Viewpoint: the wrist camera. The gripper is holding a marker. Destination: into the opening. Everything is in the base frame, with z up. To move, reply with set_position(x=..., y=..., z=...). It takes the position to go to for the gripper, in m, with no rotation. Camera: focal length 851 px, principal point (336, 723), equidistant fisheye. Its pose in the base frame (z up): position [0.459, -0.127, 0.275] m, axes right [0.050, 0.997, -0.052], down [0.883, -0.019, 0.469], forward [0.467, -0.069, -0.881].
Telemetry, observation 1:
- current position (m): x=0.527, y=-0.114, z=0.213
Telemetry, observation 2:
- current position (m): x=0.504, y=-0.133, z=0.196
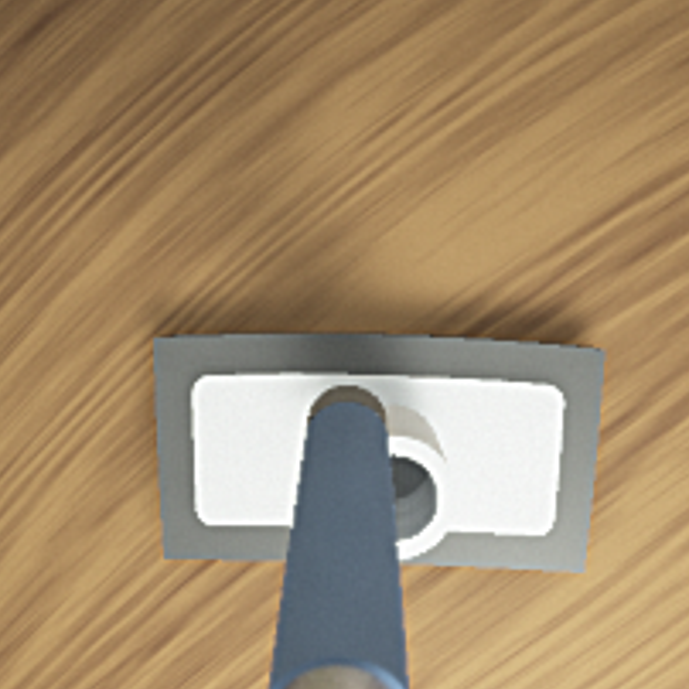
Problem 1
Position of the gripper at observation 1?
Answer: x=0.527, y=-0.114, z=0.213

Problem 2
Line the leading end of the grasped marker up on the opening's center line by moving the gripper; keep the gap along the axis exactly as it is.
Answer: set_position(x=0.523, y=-0.124, z=0.196)
